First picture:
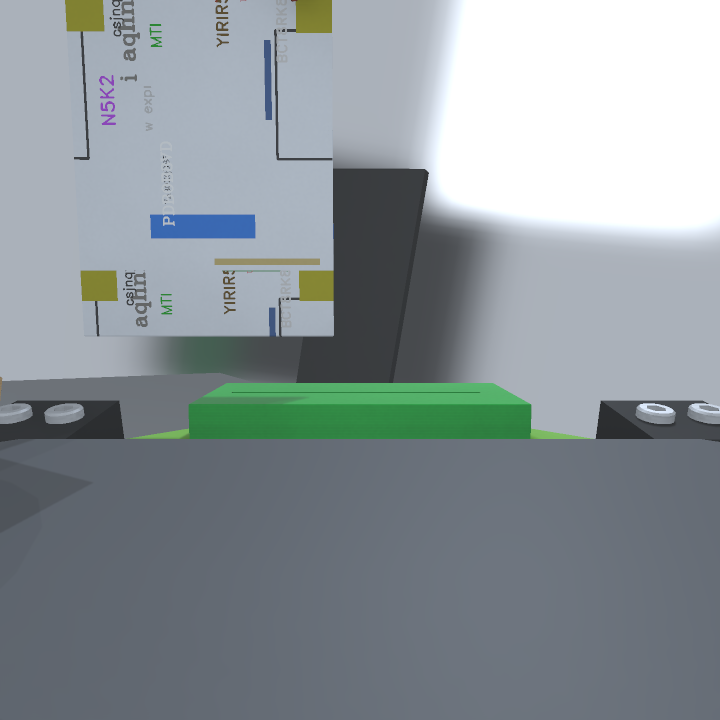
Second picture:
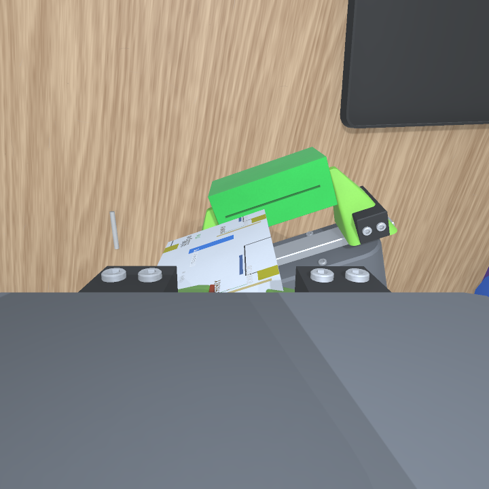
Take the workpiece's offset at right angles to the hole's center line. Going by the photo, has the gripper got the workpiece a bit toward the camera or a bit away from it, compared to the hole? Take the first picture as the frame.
A bit away from the camera, 5.6 mm.
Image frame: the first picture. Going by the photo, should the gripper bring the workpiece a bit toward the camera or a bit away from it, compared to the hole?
A bit toward the camera, 5.6 mm.
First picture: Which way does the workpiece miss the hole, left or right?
left
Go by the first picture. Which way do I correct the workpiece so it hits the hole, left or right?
right
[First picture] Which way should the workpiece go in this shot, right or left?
It should go right.
